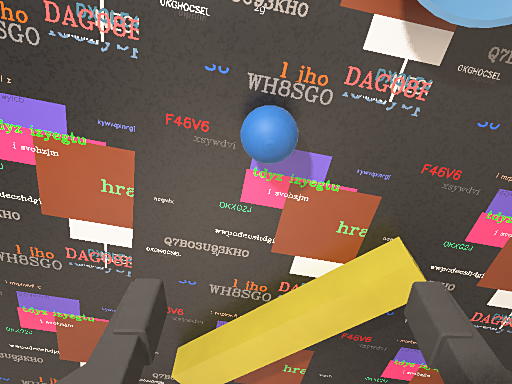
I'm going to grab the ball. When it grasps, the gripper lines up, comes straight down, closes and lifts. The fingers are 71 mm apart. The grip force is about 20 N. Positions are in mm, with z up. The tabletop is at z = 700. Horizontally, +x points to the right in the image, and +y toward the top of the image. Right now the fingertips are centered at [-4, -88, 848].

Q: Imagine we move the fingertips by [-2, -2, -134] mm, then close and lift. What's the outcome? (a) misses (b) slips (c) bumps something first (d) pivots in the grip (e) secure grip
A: e

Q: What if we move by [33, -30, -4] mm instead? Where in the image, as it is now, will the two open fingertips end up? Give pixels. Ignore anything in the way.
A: [275, 351] and [482, 354]

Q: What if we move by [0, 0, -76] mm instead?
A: [203, 177] and [350, 178]

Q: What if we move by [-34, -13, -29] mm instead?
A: [99, 263] and [284, 264]

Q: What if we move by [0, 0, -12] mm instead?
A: [174, 268] and [394, 270]

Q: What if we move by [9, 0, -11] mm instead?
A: [202, 269] and [423, 271]

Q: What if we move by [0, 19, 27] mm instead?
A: [122, 326] and [476, 329]
